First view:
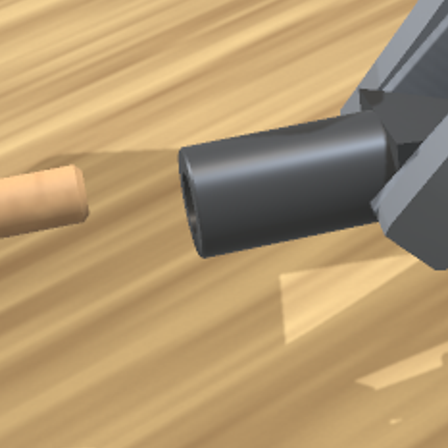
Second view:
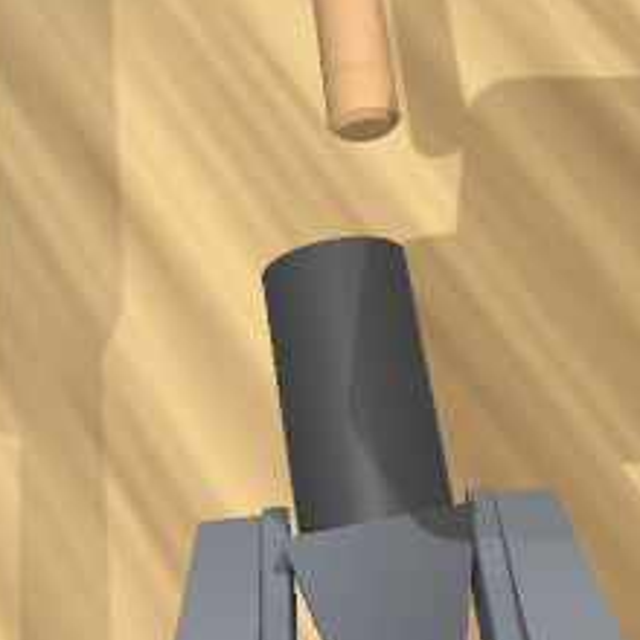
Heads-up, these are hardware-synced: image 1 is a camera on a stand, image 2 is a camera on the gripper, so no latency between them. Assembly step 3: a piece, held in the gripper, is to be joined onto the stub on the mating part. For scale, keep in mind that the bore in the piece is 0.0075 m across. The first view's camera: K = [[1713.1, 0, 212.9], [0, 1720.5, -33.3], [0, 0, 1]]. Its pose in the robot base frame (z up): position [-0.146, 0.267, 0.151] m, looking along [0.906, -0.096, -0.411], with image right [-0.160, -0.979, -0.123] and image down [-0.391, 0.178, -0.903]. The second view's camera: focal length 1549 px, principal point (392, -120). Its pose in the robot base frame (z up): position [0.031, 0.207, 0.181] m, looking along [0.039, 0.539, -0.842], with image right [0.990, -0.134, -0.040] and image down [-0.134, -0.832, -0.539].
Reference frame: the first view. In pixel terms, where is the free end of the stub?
(85, 192)
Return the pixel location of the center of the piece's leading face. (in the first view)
(189, 203)
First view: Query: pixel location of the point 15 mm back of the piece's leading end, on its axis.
(312, 178)
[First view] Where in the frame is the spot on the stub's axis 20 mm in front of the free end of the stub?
(249, 160)
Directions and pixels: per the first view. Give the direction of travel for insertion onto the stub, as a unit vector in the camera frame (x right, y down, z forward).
[-0.98, 0.18, -0.10]
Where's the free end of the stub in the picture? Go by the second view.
(365, 130)
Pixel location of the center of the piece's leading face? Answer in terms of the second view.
(333, 262)
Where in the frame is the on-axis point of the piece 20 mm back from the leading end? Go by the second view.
(371, 489)
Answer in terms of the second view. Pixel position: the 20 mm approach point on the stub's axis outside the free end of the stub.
(393, 339)
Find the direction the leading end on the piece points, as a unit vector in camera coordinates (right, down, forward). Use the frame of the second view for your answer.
[-0.18, -0.84, 0.52]
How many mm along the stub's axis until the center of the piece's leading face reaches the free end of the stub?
11.8 mm
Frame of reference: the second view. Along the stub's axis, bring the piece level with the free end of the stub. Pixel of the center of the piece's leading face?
(319, 143)
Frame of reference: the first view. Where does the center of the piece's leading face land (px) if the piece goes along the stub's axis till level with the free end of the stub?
(91, 222)
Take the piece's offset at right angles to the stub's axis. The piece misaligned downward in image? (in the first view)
Yes
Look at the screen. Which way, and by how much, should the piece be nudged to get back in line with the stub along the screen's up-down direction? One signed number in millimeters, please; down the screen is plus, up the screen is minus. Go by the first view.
-3.6 mm
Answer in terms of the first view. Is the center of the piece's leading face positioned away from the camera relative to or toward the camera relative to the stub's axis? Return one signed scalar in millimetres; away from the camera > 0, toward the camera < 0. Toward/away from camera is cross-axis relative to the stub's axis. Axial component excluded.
-3.1
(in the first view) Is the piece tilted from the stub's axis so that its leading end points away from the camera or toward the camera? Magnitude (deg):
toward, 3°
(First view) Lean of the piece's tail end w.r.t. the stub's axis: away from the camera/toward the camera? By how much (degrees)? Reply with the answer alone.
away, 3°
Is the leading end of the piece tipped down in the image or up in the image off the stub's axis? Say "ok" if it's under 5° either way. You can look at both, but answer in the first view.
ok
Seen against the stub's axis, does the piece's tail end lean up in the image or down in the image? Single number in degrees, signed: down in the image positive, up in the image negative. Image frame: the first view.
0
